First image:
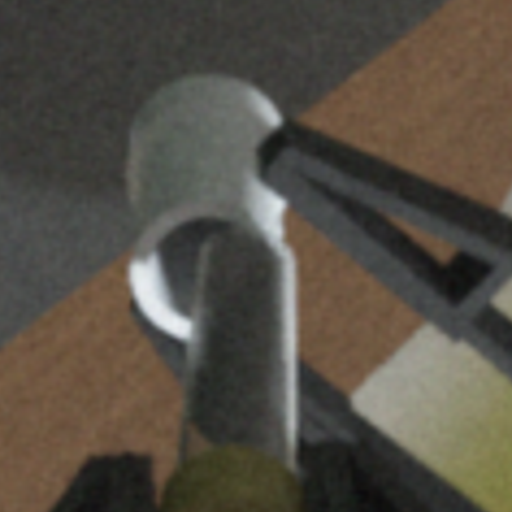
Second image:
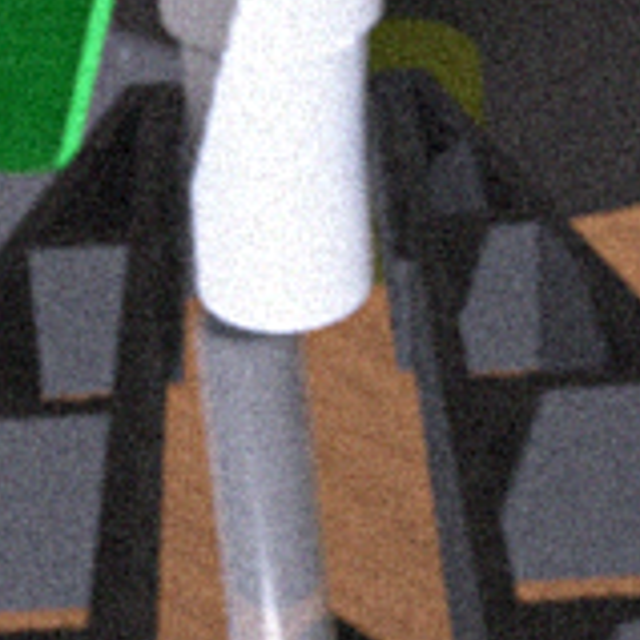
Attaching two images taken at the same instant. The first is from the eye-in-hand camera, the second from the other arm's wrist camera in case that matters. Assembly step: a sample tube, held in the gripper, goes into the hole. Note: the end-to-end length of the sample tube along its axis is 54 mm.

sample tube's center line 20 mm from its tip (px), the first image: (240, 358)
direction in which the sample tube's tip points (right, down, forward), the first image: [0.03, -0.42, 0.91]
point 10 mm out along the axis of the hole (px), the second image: (290, 374)
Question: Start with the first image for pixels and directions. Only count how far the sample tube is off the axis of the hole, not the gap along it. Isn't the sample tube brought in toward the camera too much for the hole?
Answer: Yes
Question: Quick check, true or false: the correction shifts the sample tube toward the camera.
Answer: False
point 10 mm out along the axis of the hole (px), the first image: (208, 313)
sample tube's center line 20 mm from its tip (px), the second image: (267, 494)
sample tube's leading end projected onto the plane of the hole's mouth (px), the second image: (246, 292)
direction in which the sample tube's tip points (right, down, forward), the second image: [-0.08, -0.92, -0.38]
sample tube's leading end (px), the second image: (247, 311)
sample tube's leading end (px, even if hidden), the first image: (245, 265)
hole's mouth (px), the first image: (208, 271)
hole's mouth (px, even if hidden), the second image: (286, 278)
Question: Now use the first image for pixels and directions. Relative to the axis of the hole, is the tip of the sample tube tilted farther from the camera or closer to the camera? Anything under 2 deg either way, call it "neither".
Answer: neither
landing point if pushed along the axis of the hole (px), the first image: (245, 258)
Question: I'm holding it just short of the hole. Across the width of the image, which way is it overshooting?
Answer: To the right.
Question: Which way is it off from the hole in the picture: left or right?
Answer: Right
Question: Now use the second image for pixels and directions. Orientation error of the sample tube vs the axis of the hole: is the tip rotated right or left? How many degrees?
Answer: 2 deg left
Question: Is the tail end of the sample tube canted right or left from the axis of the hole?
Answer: right
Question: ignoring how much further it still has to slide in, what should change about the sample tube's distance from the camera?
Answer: make it farther
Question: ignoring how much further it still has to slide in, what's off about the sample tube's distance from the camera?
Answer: it's too close
